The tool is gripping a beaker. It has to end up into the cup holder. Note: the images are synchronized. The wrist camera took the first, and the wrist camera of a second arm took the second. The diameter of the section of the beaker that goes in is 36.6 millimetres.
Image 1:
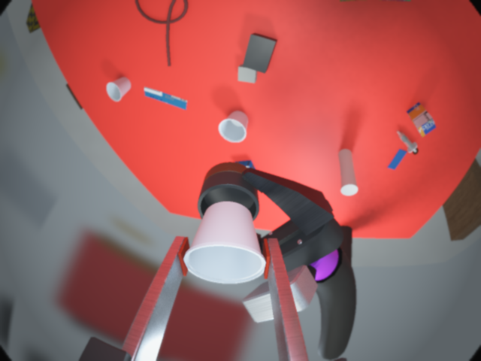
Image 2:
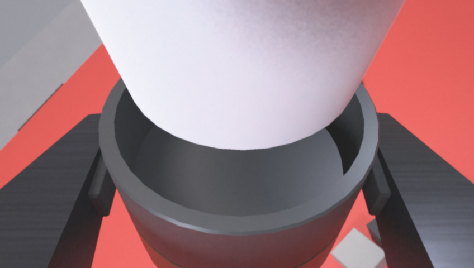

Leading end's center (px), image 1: (228, 219)
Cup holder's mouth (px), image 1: (228, 209)
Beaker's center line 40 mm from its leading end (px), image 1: (224, 265)
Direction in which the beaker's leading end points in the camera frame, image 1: [0.01, -0.57, 0.82]
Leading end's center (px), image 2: (241, 62)
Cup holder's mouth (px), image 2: (239, 105)
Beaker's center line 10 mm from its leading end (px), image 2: (242, 5)
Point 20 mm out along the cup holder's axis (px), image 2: (239, 7)
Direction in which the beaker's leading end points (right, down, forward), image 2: [0.00, 0.66, 0.76]
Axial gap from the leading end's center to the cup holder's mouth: 10 mm
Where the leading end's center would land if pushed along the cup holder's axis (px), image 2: (241, 107)
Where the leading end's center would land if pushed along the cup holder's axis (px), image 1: (228, 209)
